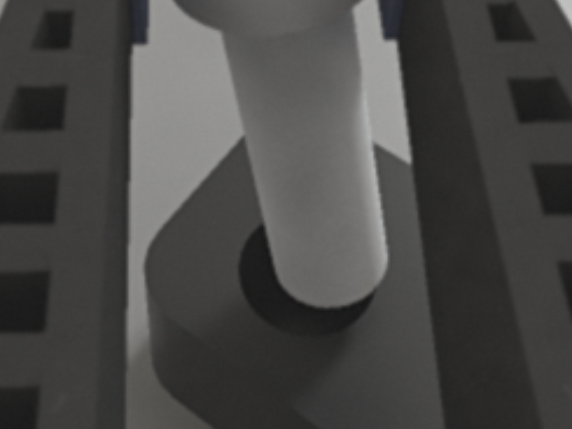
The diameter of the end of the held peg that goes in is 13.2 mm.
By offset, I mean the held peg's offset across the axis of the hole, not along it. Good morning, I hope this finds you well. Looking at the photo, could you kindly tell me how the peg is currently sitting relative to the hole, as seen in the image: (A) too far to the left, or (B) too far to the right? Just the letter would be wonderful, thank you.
B

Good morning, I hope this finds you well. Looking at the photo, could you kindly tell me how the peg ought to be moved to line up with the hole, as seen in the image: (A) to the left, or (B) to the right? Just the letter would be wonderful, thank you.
A

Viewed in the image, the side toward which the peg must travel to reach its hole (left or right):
Left

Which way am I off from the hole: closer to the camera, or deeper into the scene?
Closer to the camera.

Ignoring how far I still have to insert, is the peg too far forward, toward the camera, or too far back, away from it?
It's too far forward.

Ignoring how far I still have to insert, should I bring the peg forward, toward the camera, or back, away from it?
I should bring it back.

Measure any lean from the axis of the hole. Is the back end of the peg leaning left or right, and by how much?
Left, 11°

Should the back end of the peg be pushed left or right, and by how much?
Right, 11°

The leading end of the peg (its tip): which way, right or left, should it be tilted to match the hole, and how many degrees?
Left, 11°

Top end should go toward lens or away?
toward

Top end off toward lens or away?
away

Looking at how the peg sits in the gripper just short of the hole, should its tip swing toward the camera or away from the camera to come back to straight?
Its tip should swing 7° away from the camera.
